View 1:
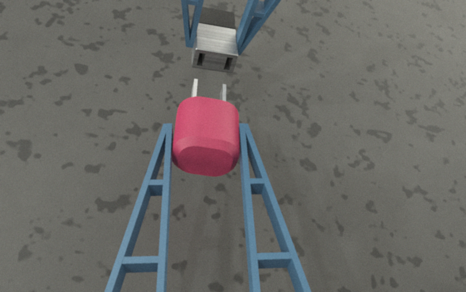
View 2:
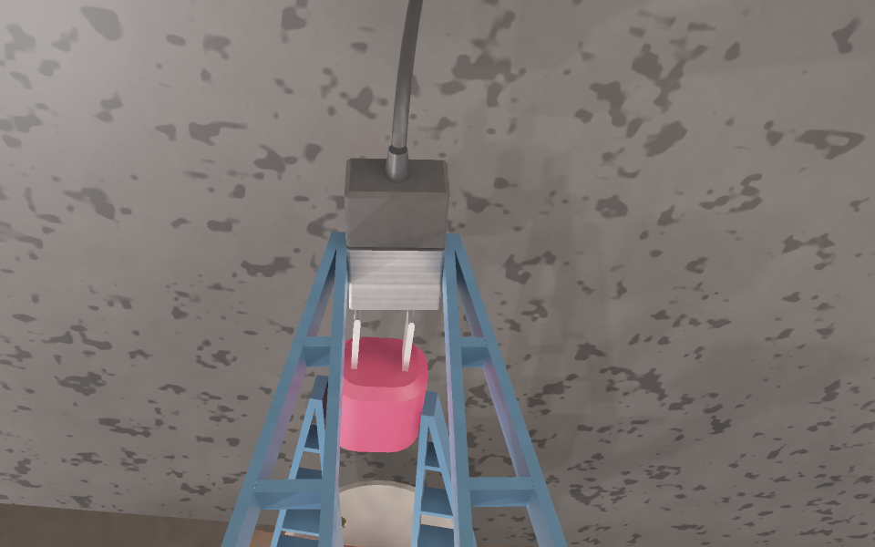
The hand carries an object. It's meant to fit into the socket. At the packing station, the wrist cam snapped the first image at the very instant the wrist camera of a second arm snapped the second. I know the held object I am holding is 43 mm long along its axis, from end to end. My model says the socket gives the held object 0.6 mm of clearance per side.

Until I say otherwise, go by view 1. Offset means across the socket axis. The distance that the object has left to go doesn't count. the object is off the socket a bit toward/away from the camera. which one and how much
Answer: away, 3.5 mm

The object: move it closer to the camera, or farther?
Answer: Closer

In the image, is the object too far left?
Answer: Yes

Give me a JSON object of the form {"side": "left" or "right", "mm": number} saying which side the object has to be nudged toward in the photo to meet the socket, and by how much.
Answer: {"side": "right", "mm": 2.9}

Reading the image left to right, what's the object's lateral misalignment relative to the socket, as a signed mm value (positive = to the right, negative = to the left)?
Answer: -2.9 mm

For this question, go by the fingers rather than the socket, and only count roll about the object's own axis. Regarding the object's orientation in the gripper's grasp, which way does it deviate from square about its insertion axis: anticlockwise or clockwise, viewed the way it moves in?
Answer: Clockwise

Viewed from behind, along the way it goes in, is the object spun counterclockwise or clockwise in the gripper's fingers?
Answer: clockwise

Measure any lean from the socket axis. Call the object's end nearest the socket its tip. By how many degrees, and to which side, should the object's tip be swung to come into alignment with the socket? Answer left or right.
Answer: 3 degrees, left

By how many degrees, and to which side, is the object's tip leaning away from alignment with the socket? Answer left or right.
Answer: 3 degrees, right

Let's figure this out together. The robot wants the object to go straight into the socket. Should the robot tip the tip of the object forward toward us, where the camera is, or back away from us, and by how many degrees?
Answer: Forward toward us, 5 degrees.

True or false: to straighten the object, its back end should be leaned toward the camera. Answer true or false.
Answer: false

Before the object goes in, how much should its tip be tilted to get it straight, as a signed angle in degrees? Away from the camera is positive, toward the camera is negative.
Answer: -5°
